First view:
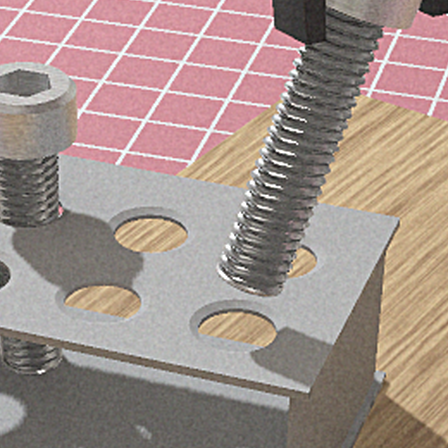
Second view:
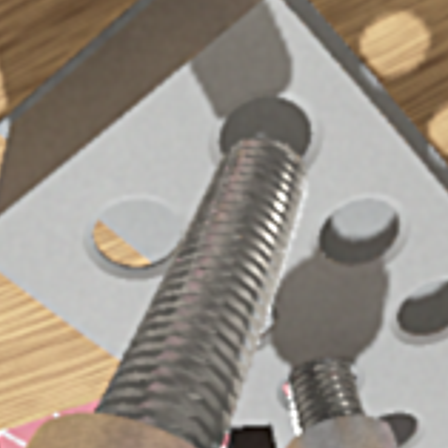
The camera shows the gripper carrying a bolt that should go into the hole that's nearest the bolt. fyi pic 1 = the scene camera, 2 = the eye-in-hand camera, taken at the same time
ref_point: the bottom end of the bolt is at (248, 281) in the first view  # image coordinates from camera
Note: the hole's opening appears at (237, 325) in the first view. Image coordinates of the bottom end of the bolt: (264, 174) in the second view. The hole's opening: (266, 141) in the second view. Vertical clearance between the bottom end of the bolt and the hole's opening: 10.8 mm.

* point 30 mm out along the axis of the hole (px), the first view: (242, 207)
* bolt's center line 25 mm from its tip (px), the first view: (288, 177)
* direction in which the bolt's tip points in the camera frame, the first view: [-0.32, 0.86, 0.40]
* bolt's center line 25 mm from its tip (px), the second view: (227, 268)
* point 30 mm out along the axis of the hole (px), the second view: (299, 245)
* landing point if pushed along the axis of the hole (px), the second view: (254, 141)
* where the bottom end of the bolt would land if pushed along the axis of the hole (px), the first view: (246, 323)
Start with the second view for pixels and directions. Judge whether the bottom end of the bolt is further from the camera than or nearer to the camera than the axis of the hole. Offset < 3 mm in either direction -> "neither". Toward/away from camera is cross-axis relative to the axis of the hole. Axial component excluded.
neither
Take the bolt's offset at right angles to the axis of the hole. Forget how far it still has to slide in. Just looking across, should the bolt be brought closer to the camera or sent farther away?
farther away
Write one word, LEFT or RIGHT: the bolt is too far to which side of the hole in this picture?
LEFT
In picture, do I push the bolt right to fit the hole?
Yes
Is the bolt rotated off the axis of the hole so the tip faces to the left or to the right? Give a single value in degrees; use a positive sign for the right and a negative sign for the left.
20.7
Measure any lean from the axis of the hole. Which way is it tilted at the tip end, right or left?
right
